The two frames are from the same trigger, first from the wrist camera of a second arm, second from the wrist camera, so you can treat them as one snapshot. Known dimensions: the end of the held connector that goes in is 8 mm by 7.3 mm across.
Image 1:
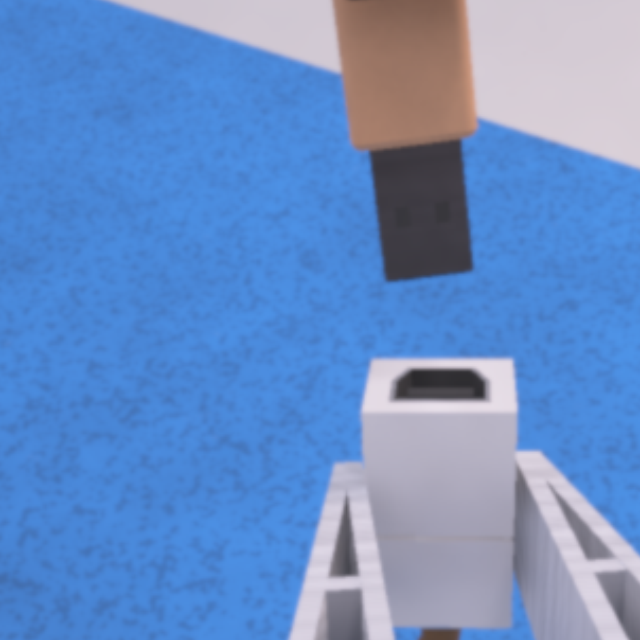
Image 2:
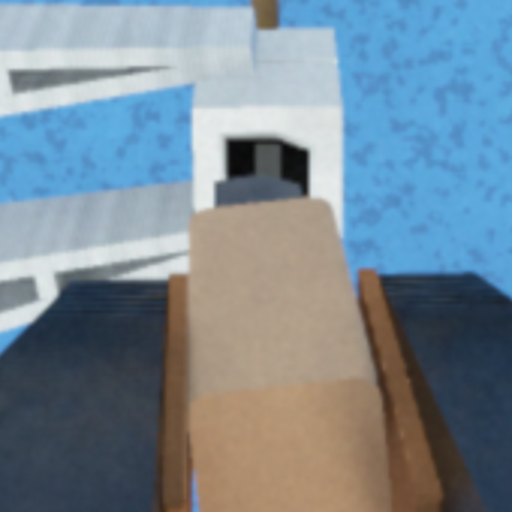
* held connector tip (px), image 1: (427, 268)
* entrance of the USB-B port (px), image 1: (440, 384)
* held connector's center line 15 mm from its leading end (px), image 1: (408, 101)
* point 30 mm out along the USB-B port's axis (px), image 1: (440, 61)
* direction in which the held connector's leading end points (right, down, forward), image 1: [0.12, 0.91, 0.39]
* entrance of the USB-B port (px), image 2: (267, 180)
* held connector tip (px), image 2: (260, 219)
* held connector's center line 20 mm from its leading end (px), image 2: (270, 299)
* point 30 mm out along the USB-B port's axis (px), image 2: (267, 328)
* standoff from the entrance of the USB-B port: 11.8 mm
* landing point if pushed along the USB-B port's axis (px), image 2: (261, 168)
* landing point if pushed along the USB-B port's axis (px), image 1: (428, 386)
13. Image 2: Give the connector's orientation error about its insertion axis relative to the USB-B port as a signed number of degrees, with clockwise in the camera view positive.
-5°
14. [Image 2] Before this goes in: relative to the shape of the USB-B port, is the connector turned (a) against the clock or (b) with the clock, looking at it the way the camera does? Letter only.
a
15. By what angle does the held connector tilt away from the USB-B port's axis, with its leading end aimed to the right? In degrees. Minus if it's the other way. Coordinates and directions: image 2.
-2
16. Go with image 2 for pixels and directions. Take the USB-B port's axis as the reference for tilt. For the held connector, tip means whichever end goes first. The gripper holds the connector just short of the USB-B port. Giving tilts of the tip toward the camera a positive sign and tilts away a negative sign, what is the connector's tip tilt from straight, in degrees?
-6°
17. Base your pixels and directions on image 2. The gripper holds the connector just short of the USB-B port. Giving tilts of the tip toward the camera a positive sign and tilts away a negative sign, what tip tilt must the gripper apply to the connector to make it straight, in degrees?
+6°
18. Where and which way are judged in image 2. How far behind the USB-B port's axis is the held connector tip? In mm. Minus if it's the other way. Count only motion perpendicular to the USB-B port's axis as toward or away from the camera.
-1.2
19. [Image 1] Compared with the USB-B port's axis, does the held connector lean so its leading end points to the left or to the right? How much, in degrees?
6° right
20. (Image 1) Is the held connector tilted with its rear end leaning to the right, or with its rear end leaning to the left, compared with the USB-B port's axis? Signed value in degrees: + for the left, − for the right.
6
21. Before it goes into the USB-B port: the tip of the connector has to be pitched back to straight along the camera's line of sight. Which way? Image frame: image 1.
Away from the lens
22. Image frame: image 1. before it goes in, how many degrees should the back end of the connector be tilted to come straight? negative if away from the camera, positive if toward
+3°
